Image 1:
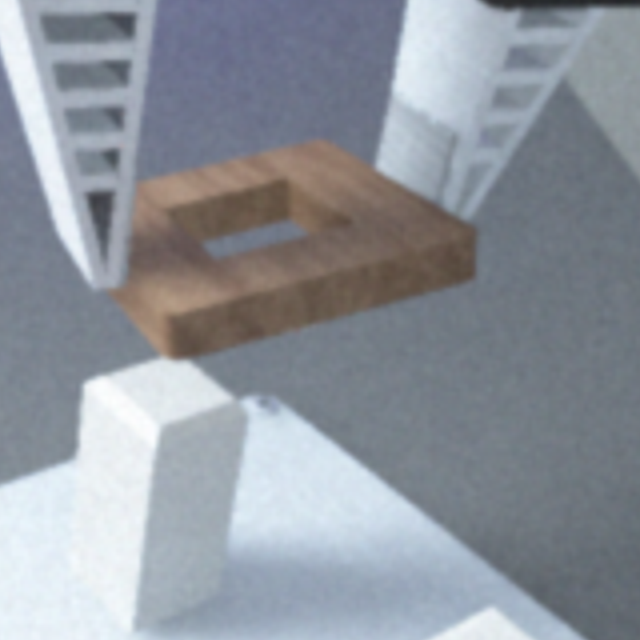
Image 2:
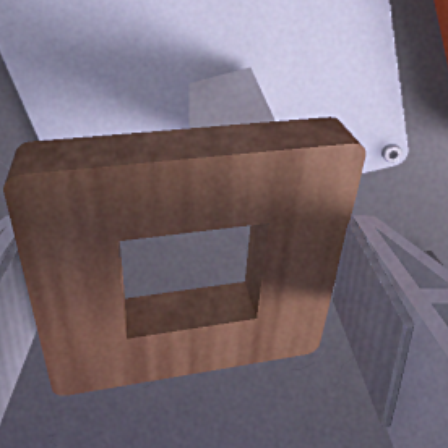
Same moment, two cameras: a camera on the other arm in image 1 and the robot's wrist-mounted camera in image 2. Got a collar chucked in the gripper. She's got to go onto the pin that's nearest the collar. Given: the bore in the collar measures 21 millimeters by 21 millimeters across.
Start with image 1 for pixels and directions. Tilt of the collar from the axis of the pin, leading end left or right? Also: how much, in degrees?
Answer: right, 12°

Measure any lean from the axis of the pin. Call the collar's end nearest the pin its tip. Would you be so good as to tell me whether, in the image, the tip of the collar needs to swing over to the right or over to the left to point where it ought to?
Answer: It needs to swing 12° over to the left.
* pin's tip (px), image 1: [168, 388]

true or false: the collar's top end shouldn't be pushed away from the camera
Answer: true

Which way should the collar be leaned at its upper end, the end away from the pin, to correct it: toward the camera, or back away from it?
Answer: Toward the camera
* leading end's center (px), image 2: [186, 246]
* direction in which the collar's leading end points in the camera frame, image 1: [0.12, 0.85, 0.51]
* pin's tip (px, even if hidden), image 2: [243, 176]
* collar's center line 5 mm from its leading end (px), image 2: [191, 272]

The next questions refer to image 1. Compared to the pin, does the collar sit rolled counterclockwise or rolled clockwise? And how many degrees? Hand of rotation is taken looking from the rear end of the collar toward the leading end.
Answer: clockwise, 16°

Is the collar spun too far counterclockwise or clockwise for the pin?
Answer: Clockwise
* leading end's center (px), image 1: [257, 259]

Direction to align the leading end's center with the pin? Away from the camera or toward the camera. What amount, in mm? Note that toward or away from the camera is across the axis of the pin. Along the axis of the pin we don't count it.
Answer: toward, 5.4 mm

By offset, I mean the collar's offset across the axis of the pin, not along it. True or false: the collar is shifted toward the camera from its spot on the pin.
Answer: False
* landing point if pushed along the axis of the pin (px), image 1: [237, 379]
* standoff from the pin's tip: 21.4 mm
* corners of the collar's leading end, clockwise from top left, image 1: [65, 243], [325, 178], [482, 279], [169, 366]
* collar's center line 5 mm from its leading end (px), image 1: [255, 228]
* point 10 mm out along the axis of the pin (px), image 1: [175, 333]
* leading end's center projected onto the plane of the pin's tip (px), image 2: [187, 176]

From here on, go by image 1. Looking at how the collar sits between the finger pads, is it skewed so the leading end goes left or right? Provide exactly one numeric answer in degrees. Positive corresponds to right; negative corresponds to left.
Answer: 10
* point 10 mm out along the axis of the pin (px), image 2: [249, 204]

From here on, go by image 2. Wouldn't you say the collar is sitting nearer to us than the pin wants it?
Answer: Yes

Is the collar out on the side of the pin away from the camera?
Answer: No
